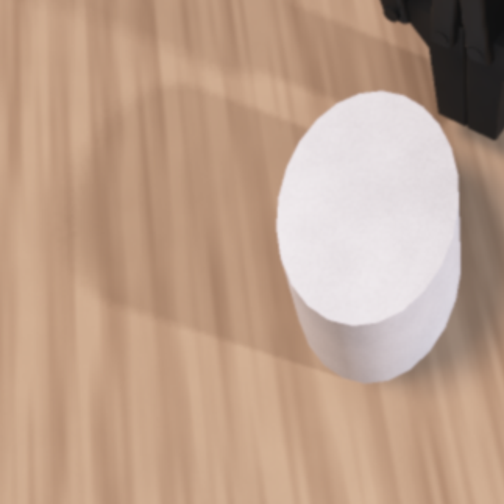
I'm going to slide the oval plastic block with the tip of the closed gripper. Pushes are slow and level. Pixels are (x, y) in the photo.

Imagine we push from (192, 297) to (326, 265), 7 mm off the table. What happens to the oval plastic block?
It slides along with almost no turn.
